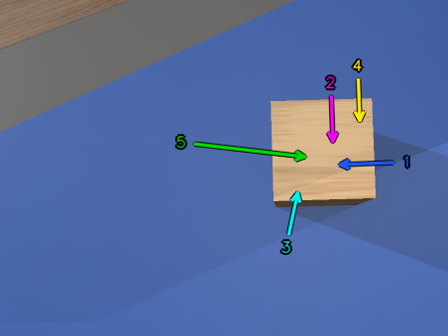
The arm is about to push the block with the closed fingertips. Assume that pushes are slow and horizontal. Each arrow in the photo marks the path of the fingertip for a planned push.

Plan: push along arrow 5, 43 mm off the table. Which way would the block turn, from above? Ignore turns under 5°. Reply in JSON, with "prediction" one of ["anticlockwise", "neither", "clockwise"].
{"prediction": "neither"}
